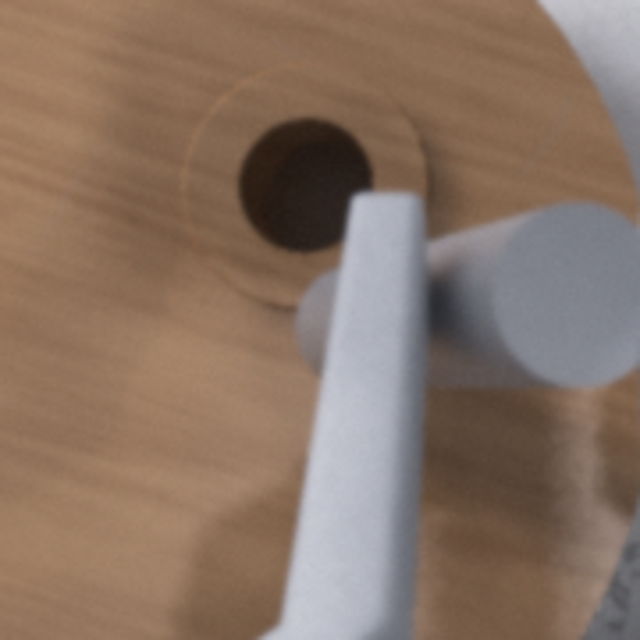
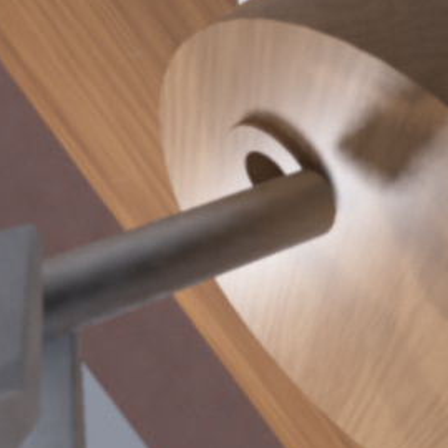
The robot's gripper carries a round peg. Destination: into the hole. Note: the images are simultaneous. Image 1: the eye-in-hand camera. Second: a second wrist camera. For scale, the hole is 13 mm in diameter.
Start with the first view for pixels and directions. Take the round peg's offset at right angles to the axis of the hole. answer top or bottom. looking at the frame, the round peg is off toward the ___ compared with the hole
bottom
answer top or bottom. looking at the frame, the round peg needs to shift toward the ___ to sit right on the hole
top
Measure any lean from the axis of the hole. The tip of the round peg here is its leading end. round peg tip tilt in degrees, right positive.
-18
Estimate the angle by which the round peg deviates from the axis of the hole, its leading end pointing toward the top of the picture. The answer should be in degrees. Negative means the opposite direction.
-1
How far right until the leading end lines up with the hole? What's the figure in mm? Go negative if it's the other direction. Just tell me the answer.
-5
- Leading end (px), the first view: (355, 326)
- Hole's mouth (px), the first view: (306, 185)
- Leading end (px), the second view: (309, 203)
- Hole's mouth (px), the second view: (270, 182)
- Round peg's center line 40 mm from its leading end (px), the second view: (96, 282)
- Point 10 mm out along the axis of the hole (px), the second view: (225, 213)
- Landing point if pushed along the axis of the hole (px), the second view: (324, 192)
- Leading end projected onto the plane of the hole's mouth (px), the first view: (358, 327)
